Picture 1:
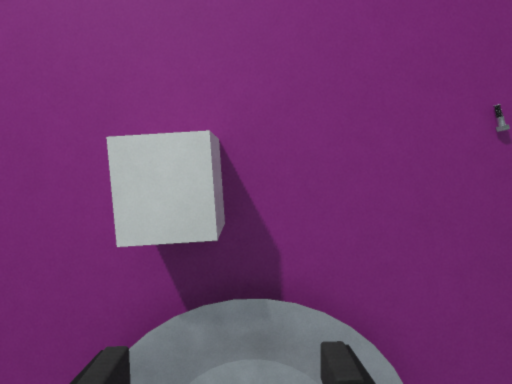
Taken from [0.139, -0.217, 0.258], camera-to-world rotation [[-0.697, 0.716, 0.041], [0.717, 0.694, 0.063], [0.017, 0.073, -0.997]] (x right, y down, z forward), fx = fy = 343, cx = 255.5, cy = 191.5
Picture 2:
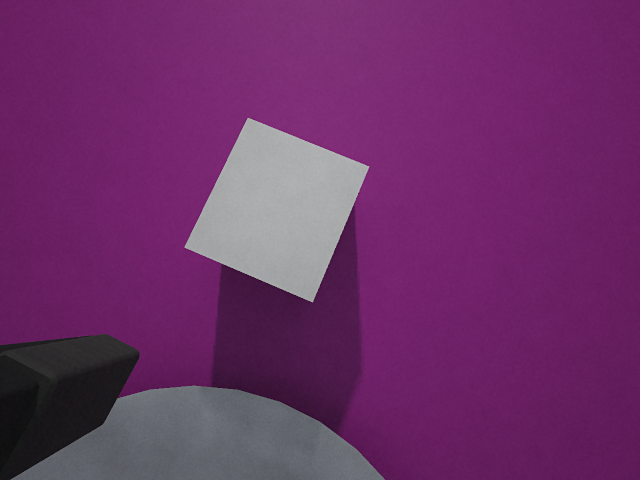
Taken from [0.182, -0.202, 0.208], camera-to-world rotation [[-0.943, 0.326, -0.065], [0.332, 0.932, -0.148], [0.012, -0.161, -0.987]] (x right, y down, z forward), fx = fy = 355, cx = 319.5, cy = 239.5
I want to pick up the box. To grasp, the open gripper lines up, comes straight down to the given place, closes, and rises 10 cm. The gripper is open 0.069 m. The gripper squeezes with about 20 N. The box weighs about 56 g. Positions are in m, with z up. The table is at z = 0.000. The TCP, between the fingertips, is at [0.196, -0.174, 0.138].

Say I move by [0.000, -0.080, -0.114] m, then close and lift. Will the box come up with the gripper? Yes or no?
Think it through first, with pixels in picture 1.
Open fingertips: [101, 190] and [203, 188]
Their height above the table: 0.024 m
Way in: a finger hits the box at [209, 181].
Answer: No
